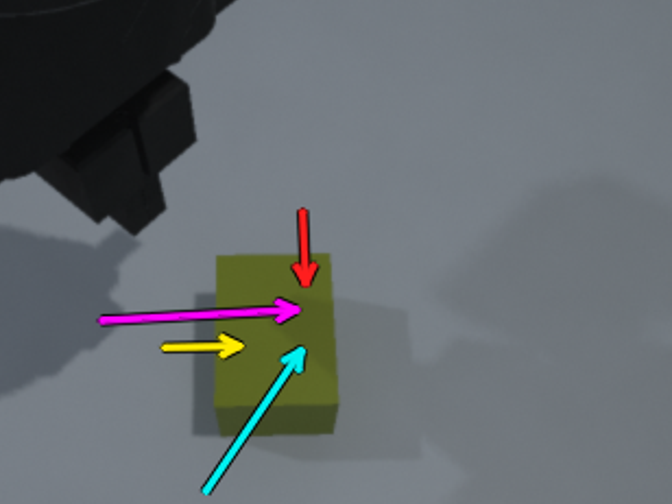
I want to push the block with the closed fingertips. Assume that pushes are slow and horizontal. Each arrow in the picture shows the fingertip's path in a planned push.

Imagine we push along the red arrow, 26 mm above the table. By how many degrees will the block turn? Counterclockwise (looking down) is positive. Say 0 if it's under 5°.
-18

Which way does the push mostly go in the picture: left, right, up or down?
down

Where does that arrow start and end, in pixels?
From (302, 211) to (305, 283)
